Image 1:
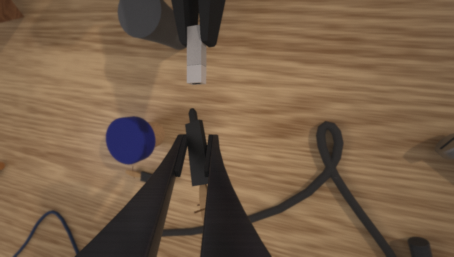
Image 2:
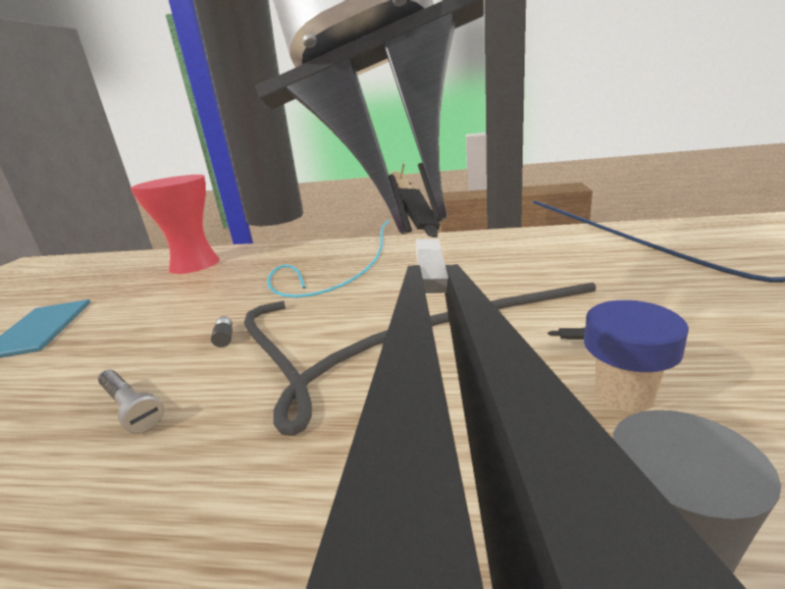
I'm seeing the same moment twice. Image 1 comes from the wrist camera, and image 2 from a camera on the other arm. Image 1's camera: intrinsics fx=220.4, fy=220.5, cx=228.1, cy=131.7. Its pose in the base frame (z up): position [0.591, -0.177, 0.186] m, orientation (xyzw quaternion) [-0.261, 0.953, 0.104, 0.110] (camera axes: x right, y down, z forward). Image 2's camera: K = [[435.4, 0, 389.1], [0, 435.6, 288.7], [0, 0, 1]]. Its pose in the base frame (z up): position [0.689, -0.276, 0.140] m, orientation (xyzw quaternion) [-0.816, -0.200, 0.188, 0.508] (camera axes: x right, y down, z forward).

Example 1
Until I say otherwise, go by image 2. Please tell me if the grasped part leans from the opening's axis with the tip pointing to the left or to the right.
right
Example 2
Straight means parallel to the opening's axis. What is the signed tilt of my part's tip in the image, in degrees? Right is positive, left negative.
12°
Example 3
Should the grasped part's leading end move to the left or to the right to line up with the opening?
left
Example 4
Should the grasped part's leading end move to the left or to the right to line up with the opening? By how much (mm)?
3 mm left
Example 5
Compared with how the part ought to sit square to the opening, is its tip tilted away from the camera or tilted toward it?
Away from the camera
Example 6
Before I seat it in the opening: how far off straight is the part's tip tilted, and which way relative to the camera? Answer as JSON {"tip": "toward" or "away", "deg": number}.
{"tip": "away", "deg": 11}
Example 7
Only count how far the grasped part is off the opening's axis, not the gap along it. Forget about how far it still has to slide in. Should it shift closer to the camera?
Yes
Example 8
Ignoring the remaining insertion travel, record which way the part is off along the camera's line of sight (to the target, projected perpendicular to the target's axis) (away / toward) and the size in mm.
Away, 2 mm
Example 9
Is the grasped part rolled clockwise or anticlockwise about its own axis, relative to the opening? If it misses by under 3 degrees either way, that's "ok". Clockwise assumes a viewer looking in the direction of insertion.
anticlockwise
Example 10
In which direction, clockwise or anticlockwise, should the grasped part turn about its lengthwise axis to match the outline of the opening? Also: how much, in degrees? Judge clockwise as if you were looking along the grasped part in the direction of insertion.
11 degrees clockwise
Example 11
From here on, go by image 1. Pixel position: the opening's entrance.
(196, 83)
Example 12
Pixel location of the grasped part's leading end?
(191, 108)
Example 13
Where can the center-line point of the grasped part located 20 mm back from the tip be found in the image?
(198, 152)
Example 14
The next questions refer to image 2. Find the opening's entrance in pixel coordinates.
(427, 246)
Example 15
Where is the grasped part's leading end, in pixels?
(435, 236)
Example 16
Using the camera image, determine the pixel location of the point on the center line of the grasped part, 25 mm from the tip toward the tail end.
(413, 201)
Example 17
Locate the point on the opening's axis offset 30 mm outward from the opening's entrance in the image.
(420, 210)
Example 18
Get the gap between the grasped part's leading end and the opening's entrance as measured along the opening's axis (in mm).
11
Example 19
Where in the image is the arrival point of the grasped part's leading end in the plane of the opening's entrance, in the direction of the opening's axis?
(438, 250)
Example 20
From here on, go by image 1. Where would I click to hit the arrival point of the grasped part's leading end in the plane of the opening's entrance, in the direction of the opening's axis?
(191, 84)
